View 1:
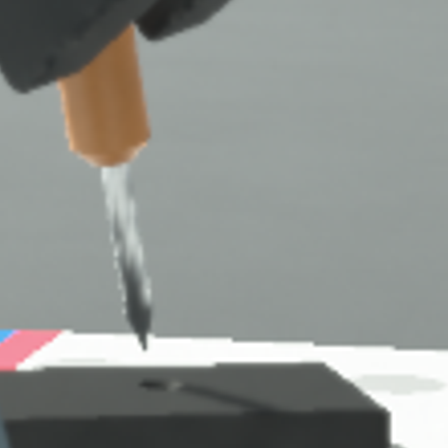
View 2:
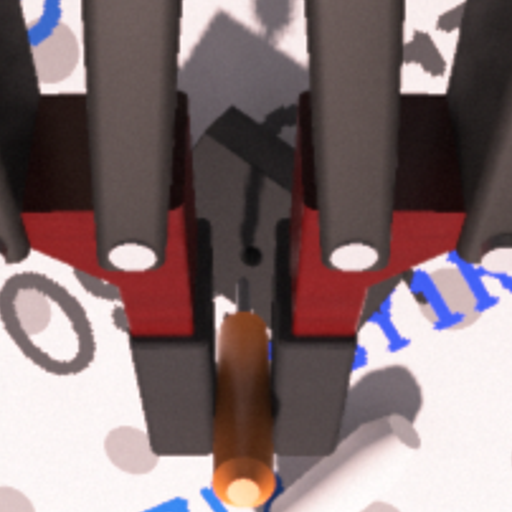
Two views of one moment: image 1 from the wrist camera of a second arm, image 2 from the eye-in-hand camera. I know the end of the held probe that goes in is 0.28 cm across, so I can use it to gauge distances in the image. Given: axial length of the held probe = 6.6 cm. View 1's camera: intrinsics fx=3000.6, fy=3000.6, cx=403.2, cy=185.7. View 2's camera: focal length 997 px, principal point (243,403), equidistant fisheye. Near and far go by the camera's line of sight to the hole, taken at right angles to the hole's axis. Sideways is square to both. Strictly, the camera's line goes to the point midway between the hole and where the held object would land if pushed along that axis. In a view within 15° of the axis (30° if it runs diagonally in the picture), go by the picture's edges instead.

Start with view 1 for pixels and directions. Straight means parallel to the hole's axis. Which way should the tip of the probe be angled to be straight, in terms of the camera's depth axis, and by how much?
Toward the camera, 10°
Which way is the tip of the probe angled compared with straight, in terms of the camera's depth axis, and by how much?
Away from the camera, 10°
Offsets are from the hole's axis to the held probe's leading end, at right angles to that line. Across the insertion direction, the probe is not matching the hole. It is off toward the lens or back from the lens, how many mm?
Back from the lens, 3 mm.
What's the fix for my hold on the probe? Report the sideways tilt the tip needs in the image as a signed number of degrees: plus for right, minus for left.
-10°
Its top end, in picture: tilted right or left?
left
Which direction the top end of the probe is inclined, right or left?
It is inclined to the left.
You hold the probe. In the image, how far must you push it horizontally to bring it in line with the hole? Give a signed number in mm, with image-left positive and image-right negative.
-2 mm
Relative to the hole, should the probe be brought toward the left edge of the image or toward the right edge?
It should be brought toward the right edge.
